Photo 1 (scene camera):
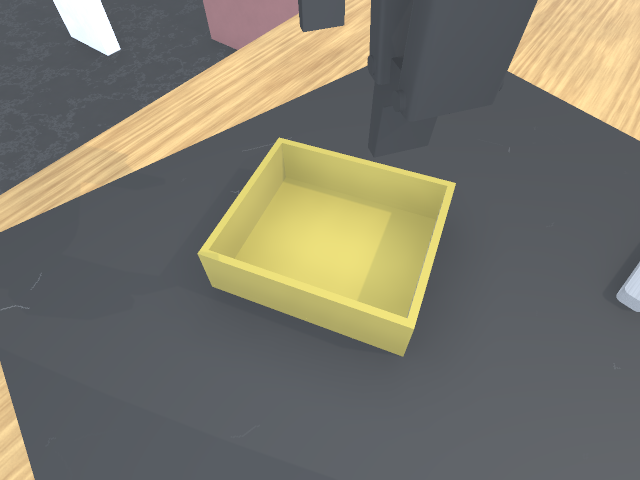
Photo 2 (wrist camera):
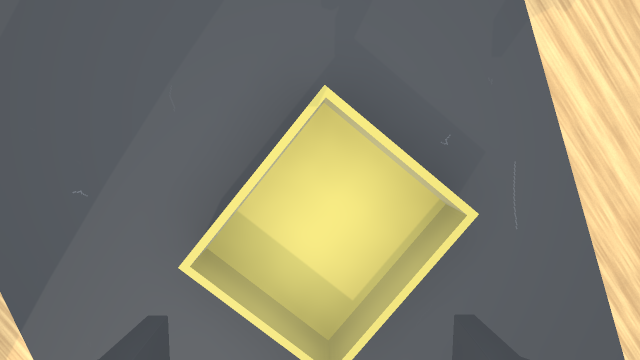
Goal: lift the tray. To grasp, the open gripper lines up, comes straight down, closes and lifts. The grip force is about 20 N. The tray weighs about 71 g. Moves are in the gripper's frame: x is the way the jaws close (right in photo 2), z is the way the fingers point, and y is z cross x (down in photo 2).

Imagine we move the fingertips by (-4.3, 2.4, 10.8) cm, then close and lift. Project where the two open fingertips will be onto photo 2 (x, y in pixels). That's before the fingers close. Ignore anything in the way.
(166, 279) and (300, 278)

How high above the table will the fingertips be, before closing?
1.0 cm

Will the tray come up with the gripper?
Yes

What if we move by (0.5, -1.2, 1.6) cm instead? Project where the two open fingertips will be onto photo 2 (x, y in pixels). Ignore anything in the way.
(205, 279) and (451, 278)

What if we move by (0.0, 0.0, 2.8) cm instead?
(200, 301) and (422, 300)

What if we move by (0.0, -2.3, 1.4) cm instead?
(183, 245) and (439, 244)
